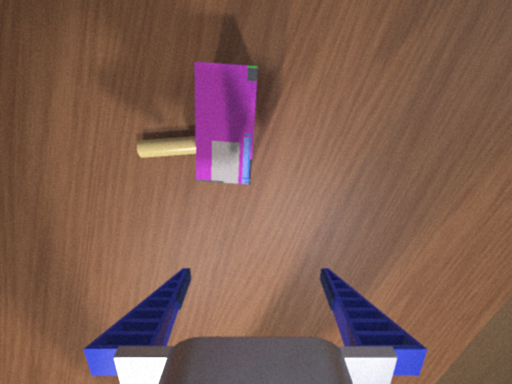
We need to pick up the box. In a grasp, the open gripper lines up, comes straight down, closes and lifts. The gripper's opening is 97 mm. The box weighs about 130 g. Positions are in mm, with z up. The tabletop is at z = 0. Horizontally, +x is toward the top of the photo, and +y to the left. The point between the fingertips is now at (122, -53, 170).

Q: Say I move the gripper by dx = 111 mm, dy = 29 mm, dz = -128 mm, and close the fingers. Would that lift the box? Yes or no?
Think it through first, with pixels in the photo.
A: Open fingertips: (183, 111) and (273, 111)
Their height above the table: 43 mm
Way in: clear.
The fingers overlap it by 47 mm from their tips.
Width at the pads: 53 mm
Once gripped, the pads press on it head-on.
Weight: about 130 g
Center of mass: (229, 123), 12 mm horizontally from the middle of where it's gripped
The pads can hold that.
Answer: Yes
